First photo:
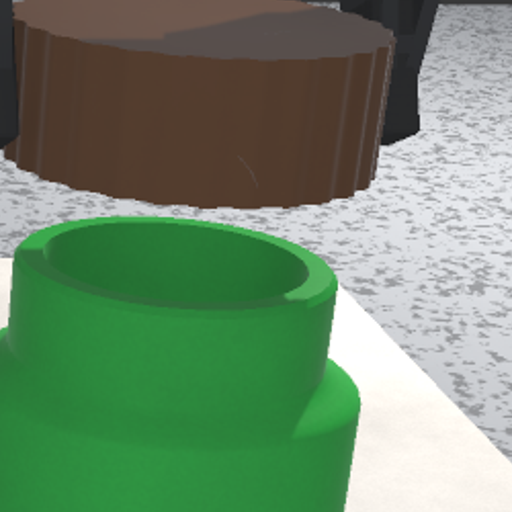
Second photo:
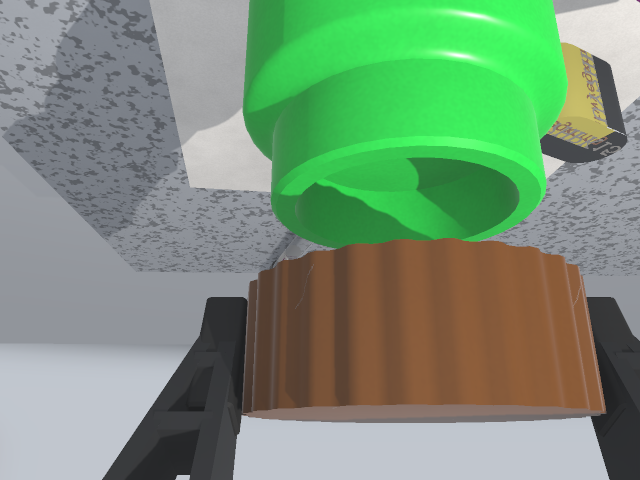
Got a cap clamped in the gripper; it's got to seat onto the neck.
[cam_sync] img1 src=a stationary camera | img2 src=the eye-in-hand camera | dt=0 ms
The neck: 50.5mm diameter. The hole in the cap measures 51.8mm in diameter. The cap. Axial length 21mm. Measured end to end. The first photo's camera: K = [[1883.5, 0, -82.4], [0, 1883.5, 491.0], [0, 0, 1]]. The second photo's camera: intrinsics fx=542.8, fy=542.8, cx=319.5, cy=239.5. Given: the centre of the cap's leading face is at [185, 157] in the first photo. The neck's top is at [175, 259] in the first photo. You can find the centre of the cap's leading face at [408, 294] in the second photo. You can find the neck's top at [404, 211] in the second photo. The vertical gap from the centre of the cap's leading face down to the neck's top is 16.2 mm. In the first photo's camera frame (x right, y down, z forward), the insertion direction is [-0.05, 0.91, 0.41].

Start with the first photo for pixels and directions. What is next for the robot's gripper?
It's lined up and straight, so guide it straight on.
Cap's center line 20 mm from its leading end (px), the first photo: [199, 25]
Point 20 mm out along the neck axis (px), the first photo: [188, 133]
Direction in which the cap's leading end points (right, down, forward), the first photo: [-0.05, 0.91, 0.41]
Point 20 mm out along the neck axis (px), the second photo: [410, 315]
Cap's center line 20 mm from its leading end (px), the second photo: [414, 411]
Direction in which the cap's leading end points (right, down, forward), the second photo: [0.00, -0.94, 0.35]
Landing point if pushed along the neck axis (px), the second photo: [403, 211]
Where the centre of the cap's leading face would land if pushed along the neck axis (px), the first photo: [174, 259]
